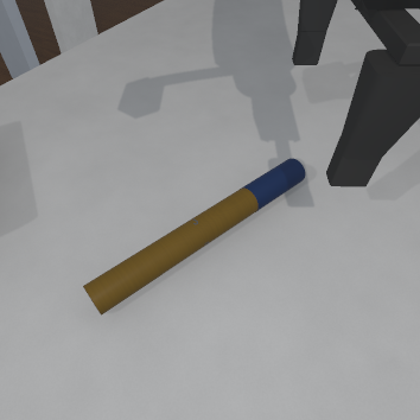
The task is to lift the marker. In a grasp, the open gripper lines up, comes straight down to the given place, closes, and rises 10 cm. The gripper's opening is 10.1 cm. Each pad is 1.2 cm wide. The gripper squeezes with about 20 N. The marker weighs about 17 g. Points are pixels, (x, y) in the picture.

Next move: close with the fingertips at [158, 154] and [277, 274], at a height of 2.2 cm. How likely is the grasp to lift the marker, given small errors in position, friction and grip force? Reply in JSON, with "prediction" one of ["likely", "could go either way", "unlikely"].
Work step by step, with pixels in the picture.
Way in: clear.
Between the pads: nothing. They close 0.6 cm short of it.
Answer: {"prediction": "unlikely"}
